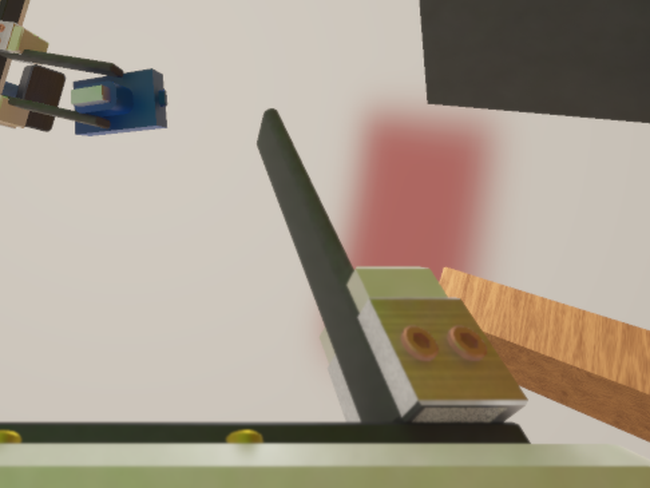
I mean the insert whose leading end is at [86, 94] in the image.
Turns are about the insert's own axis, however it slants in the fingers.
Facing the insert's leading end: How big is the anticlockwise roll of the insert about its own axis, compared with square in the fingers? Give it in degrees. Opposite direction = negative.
18

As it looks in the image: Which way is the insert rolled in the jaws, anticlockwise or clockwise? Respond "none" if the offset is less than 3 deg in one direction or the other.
Anticlockwise

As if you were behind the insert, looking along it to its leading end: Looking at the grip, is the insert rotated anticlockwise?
No

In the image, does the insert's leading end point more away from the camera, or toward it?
Toward
